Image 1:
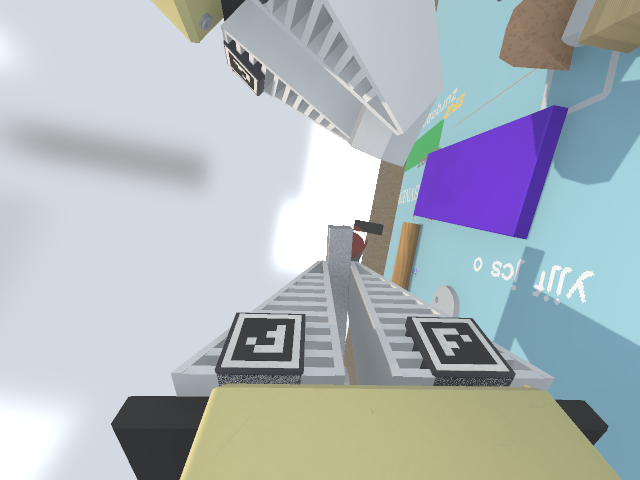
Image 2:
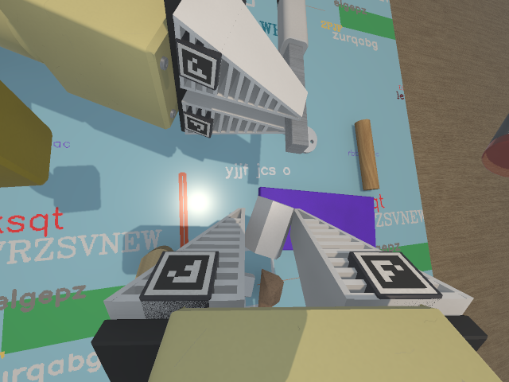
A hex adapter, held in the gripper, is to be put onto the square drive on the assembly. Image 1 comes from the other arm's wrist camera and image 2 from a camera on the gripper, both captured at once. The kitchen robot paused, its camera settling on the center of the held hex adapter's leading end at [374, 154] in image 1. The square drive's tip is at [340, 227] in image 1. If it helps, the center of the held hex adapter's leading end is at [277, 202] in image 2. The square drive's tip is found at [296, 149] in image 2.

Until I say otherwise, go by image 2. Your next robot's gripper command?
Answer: Tilt the hex adapter's tail end 20.4° to the right and 10.1° toward the viewer, pivoting on its leading end. Shift the hex adapter 11 mm to the right and 6 mm toward the viewer. Then push it straight on.
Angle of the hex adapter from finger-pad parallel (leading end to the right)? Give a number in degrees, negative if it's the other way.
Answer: 18.8
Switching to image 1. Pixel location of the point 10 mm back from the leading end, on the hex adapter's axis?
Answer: [386, 126]
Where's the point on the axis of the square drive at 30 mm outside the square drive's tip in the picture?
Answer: [344, 150]
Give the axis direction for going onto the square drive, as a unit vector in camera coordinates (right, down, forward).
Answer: [-0.04, 0.98, 0.19]
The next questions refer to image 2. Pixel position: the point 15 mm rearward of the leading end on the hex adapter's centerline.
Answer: [268, 229]
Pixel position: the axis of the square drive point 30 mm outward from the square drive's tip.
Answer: [299, 203]
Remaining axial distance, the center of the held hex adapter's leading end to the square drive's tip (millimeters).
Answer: 28 mm
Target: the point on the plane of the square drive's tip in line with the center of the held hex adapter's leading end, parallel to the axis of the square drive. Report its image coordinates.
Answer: [277, 155]
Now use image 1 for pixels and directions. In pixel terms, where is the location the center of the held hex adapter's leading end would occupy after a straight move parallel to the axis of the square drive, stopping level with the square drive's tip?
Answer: [368, 230]
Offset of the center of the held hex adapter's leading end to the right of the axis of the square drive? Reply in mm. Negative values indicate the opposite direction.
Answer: 11
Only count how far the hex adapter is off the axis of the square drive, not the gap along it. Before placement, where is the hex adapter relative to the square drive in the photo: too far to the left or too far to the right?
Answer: It's too far to the right.
